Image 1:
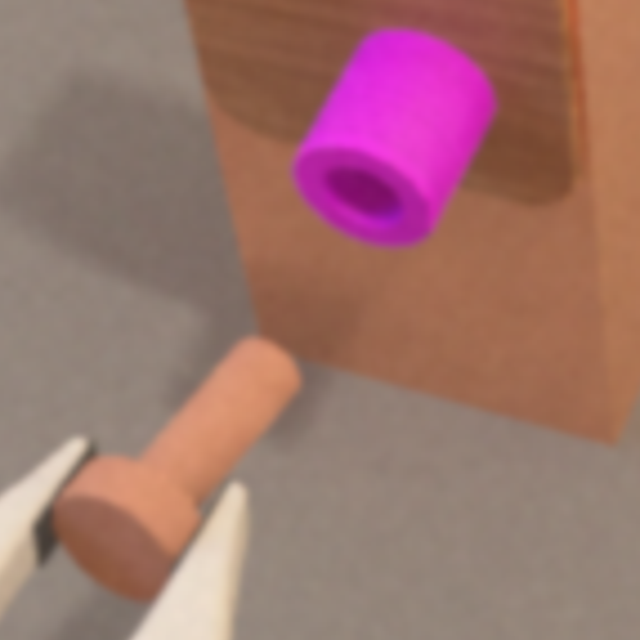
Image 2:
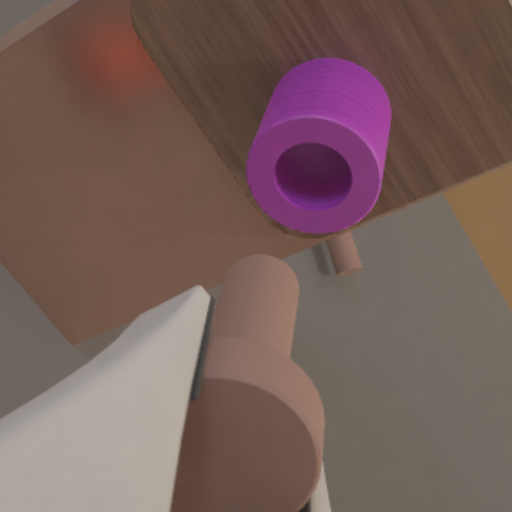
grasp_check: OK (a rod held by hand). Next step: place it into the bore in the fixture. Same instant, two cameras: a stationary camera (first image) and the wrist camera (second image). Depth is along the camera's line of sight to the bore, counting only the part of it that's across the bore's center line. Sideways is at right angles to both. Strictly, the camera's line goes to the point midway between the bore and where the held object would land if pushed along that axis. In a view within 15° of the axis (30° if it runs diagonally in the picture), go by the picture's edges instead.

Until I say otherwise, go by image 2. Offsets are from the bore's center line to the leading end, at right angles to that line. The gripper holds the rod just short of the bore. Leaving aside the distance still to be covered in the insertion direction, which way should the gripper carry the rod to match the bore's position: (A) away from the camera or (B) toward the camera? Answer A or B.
B
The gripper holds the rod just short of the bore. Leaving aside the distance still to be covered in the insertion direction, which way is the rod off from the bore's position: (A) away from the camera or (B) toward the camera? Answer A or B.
A
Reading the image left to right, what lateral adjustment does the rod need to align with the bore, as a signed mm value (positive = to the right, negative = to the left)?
+3 mm
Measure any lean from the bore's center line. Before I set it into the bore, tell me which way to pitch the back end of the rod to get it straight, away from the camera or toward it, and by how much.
Away from the camera by 11°
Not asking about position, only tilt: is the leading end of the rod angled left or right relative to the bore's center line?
left
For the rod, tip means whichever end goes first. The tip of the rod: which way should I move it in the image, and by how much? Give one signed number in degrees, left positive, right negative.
-2°
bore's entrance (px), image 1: (362, 197)
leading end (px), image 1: (267, 367)
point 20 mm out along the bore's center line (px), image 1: (311, 290)
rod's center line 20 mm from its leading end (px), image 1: (196, 451)
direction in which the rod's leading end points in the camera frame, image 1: [0.45, -0.58, 0.68]
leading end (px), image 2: (261, 288)
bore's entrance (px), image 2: (312, 177)
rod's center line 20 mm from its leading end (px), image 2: (245, 356)
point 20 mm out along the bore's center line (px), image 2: (295, 238)
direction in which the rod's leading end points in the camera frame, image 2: [0.15, -0.40, 0.90]
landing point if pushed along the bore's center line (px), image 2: (295, 177)
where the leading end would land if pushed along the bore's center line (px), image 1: (356, 206)
